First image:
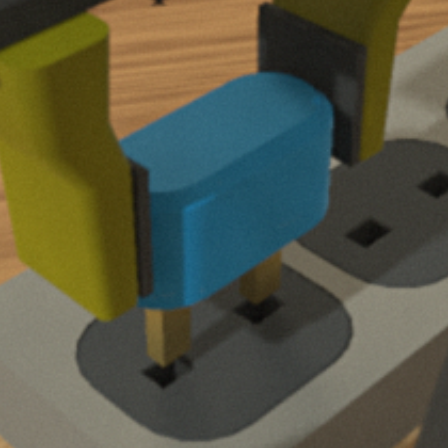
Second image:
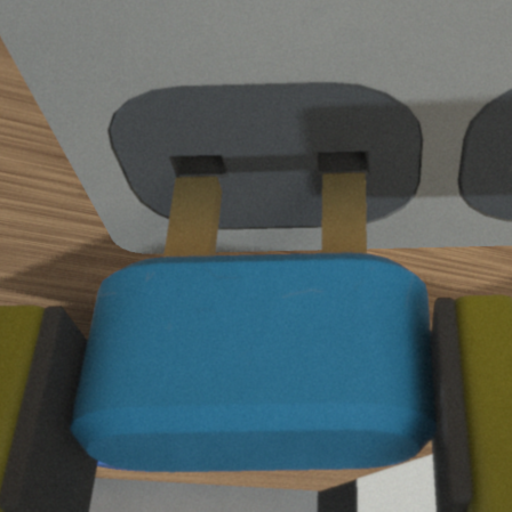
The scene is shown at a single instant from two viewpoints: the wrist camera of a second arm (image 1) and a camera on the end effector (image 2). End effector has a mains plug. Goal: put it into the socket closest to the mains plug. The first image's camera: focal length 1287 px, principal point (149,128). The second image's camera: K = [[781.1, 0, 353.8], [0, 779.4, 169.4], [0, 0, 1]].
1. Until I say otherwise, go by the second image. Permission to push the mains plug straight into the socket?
Yes. It's lined up and straight, so guide it straight in.

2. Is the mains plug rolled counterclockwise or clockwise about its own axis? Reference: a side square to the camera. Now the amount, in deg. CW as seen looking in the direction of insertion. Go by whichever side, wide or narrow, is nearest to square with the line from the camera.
Counterclockwise, 9 degrees
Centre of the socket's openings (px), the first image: (215,337)
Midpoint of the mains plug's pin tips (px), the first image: (215,322)
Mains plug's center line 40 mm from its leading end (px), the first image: (214,130)
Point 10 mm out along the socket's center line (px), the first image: (215,293)
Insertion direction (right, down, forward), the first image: [0.03, 0.83, 0.56]
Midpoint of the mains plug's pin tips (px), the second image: (271,180)
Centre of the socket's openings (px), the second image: (270,165)
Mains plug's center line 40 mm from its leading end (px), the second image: (254,449)
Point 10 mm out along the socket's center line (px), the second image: (267,220)
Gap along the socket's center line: 3.0 mm
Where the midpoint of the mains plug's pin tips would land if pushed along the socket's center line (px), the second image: (272,164)
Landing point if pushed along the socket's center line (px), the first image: (216,335)
